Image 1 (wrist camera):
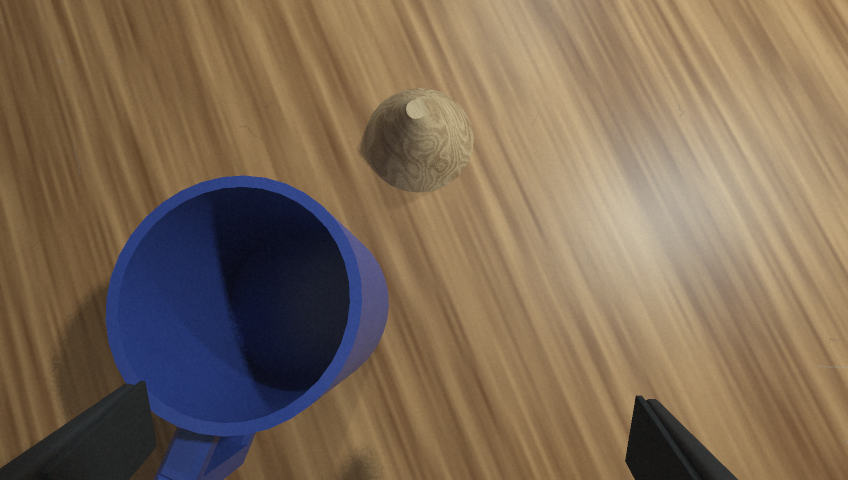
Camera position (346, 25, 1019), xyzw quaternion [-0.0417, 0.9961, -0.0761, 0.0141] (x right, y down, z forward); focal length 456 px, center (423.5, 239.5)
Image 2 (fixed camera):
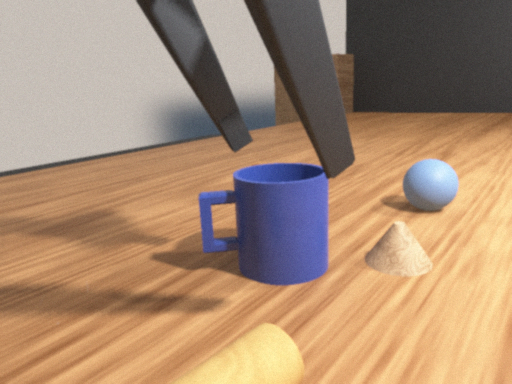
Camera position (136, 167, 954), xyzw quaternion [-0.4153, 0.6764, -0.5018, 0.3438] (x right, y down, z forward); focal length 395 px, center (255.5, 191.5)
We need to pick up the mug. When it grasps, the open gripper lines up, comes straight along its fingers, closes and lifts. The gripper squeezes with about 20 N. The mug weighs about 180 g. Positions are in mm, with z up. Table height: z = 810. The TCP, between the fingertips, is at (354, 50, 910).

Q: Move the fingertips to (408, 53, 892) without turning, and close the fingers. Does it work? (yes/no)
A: no

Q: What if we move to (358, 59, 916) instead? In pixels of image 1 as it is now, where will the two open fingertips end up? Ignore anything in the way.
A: (112, 458) and (625, 475)

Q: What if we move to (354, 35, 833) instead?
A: (275, 331) and (547, 338)

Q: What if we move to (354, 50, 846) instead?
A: (257, 375) and (555, 383)
